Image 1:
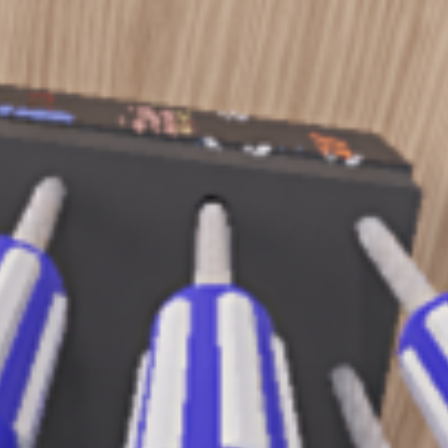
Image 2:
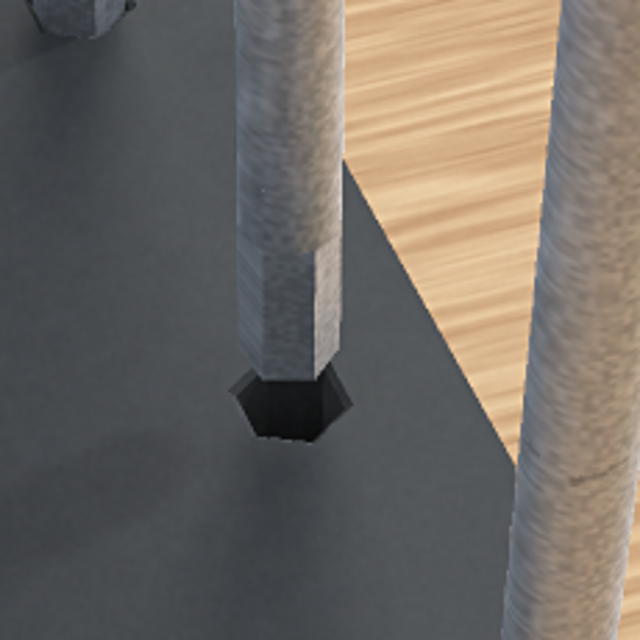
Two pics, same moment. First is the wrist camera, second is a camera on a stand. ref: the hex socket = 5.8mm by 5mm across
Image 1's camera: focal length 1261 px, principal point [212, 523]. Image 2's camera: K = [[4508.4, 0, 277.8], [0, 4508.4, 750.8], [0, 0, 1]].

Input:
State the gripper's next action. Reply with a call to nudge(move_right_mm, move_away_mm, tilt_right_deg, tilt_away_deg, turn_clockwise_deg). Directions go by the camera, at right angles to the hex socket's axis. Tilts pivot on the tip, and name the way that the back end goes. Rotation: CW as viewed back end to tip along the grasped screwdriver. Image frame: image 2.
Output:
nudge(0.2, -0.1, 1, -2, 7)
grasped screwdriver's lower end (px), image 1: [212, 215]
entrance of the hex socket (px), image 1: [212, 211]
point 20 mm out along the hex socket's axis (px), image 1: [216, 232]
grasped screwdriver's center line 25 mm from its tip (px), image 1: [212, 243]
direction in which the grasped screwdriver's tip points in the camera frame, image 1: [0.00, -0.42, 0.91]
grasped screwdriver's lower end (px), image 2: [288, 351]
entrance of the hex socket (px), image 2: [290, 398]
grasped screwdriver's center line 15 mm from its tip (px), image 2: [289, 145]
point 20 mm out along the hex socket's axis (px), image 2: [298, 135]
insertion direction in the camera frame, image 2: [-0.02, 0.57, 0.82]
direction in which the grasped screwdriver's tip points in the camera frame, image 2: [0.00, 0.60, 0.80]
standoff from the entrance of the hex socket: 0.37 cm
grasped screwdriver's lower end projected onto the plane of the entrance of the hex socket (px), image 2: [287, 397]
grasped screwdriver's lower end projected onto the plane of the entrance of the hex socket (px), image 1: [212, 211]
